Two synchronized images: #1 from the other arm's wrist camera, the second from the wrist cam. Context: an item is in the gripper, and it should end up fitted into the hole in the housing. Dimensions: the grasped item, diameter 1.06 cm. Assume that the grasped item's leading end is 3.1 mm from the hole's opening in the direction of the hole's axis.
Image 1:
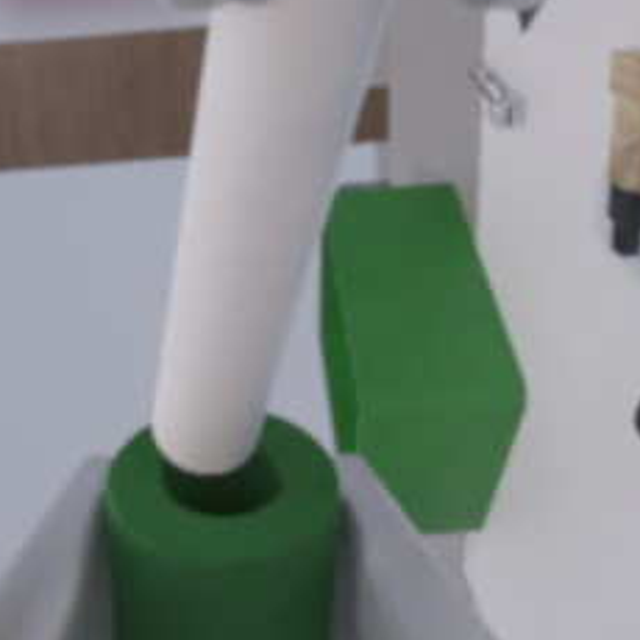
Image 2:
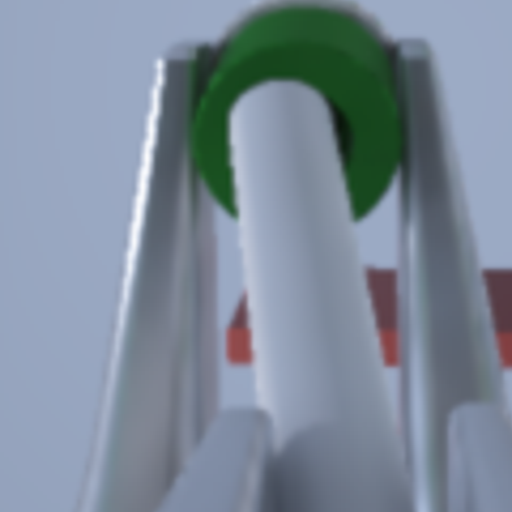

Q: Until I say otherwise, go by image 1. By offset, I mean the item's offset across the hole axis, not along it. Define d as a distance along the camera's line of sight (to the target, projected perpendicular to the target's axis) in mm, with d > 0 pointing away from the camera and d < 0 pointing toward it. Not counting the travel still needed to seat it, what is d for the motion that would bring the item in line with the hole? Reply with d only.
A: -3
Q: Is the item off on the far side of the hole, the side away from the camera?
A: Yes
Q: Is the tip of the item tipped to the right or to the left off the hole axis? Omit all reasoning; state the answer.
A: Left
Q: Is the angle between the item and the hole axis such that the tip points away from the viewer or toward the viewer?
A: Away
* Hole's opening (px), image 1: (222, 472)
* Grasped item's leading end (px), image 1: (205, 425)
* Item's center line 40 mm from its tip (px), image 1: (281, 91)
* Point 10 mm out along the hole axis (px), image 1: (222, 386)
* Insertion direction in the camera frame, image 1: [0.00, 0.92, 0.38]
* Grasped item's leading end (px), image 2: (279, 122)
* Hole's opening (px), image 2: (297, 143)
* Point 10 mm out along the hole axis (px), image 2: (293, 172)
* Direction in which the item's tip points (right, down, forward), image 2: [-0.16, -0.57, 0.81]
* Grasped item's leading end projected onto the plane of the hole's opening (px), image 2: (281, 114)
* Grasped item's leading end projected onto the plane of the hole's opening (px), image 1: (206, 450)
